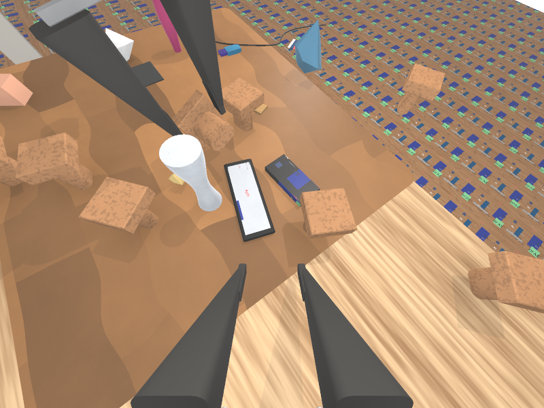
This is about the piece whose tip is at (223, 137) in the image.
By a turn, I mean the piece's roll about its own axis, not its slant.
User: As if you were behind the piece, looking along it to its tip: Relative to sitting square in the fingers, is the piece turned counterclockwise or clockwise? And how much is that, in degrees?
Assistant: Clockwise, 14 degrees
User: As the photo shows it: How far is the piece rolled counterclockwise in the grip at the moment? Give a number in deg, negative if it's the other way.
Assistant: 14
